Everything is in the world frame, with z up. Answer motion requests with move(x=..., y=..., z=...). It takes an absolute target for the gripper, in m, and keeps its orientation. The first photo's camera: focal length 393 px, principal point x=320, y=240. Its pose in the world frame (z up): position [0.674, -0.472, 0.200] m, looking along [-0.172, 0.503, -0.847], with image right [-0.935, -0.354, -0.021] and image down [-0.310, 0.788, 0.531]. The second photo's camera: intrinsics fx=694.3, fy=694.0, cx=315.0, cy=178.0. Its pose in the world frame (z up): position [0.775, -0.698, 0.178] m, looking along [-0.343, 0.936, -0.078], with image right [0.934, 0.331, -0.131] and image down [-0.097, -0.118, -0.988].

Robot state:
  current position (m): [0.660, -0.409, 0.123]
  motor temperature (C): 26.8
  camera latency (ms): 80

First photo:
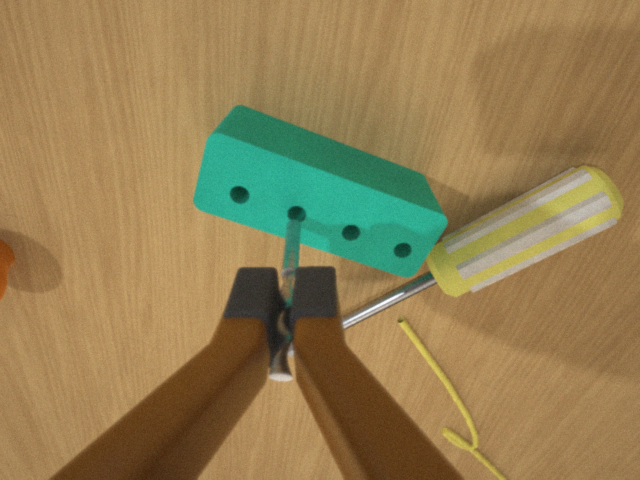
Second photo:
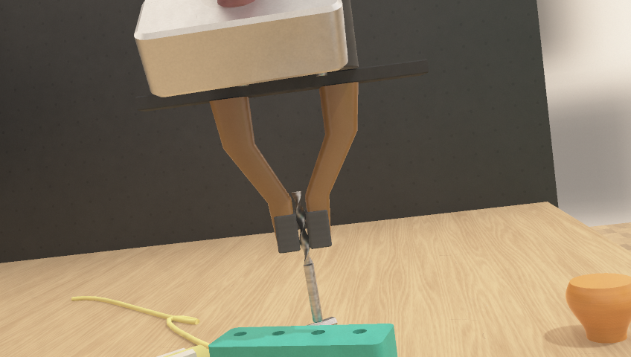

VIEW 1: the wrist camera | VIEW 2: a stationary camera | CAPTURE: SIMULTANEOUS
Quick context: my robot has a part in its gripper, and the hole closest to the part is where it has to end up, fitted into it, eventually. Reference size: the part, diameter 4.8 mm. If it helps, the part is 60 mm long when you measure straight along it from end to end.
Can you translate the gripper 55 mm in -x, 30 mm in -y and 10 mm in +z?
move(x=0.605, y=-0.439, z=0.133)
